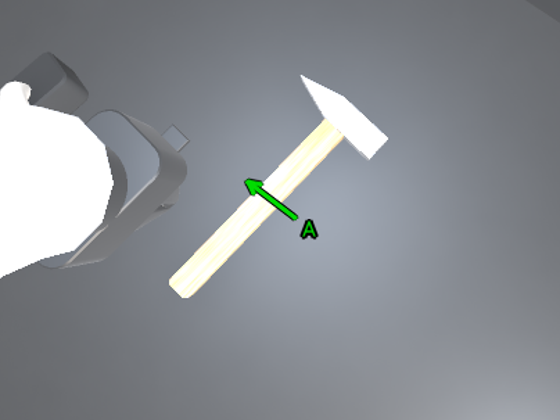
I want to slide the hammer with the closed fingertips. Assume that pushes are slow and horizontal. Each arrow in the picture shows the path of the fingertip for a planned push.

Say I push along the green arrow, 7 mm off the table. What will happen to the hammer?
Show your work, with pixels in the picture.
The push goes from (295, 217) to (248, 182).
In the picture, it goes mostly left.
The center of mass is at (336, 130).
The push's line passes below the center of mass.
Pushing left, below the center of mass, turns it clockwise.
Answer: It slides, and turns clockwise by about 25° (seen from above).
